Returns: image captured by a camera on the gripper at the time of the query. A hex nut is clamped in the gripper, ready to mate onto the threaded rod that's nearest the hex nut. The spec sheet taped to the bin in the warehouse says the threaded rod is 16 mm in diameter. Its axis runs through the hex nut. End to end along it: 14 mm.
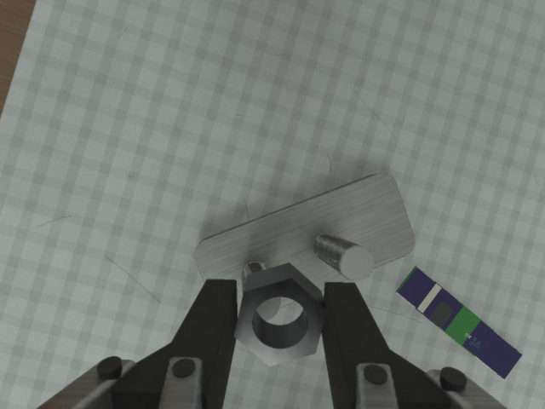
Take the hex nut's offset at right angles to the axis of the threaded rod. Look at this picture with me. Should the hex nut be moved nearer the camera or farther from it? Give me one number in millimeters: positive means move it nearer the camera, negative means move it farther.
-6 mm

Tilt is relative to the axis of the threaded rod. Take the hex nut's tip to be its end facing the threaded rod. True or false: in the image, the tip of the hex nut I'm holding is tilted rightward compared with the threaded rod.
True

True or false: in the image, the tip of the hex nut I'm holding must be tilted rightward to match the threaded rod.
False

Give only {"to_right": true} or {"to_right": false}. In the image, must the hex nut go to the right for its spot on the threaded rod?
{"to_right": false}

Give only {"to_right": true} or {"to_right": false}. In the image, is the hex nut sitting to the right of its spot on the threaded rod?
{"to_right": true}

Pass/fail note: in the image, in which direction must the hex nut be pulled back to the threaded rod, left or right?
Left

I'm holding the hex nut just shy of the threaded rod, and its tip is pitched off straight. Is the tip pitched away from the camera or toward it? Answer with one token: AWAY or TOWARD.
TOWARD
